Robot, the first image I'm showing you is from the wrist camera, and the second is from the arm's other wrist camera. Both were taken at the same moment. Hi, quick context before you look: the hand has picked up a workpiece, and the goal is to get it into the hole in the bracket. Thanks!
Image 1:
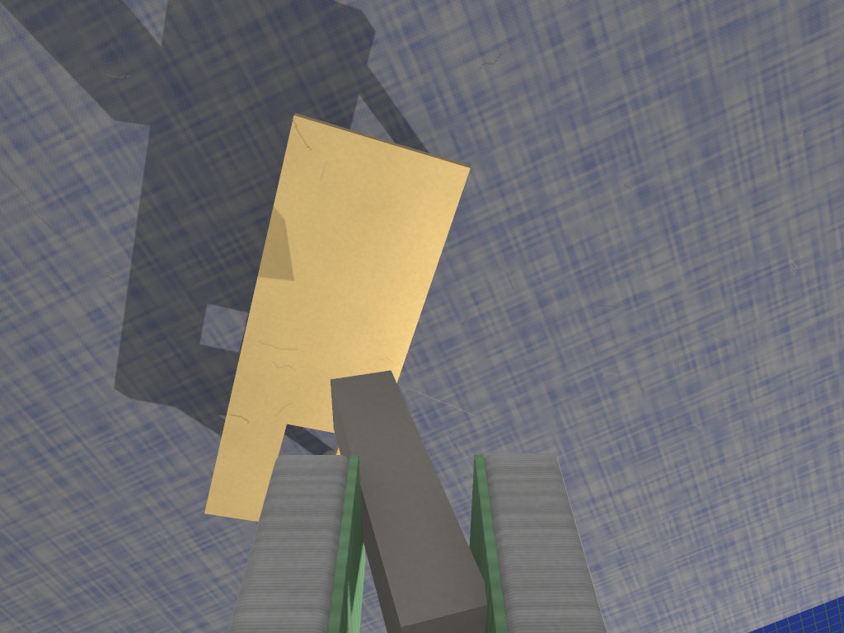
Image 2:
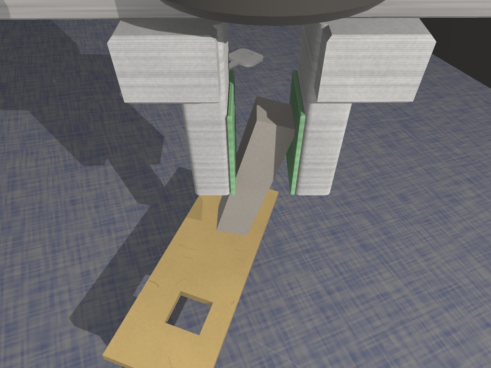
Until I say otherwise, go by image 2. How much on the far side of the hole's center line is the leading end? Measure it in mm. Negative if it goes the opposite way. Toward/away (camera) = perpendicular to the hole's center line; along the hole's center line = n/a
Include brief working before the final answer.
Image 2: leading end at (232, 220), hole at (189, 312)
Image 1: leading end at (362, 399), hole at (308, 451)
Let g be the gap along the axis, d the offset away from image 2's camera, and s the offset to the right in image 2
s ≈ 13.9 mm
In image 2 it looks 32.1 mm out along the axis: 0.46 g + 0.88 d - 0.09 s = 32.1
In image 1 it looks -10.2 mm out along the axis: 0.61 g - 0.78 d - 0.13 s = -10.2
Solving: g = 20.8 mm, d = 27.0 mm
Final answer: 27.0
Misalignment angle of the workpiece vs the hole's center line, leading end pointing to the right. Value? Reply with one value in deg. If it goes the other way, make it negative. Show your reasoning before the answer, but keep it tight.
Leading end at (232, 220)
50 mm back along its center line: (274, 118)
If it were straight, that would be at (244, 107)
The difference has a component of 29.1 px to the right
At about 3.45 px/mm, that's 29.1 / 3.45 = 8.4 mm
Its rear end leans asin(8.4 / 50) = 10° that way, so its leading end points to the left
Final answer: -10
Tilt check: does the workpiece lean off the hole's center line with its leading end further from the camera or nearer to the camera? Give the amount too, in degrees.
Further, 4°
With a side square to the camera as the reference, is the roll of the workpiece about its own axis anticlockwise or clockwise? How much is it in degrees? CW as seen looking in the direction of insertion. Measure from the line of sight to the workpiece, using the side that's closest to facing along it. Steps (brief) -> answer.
Across its leading end, its midline runs from (217, 217) to (246, 223)
Square to the camera, that would run from (218, 214) to (246, 226)
So it's rolled about 15° anticlockwise
Final answer: Anticlockwise, 15°
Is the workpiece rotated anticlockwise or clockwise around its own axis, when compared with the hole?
Anticlockwise
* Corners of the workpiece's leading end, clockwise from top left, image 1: (330, 379), (391, 370), (391, 418), (333, 428)
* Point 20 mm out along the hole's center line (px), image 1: (303, 510)
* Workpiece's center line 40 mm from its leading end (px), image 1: (419, 566)
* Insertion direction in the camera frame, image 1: [-0.11, -0.43, 0.90]
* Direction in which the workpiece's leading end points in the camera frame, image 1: [-0.28, -0.47, 0.84]
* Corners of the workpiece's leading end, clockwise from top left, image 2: (218, 206), (247, 211), (246, 235), (216, 230)
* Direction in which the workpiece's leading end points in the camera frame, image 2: [-0.26, 0.66, 0.70]
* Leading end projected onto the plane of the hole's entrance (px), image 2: (228, 253)
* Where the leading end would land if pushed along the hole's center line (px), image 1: (359, 348)
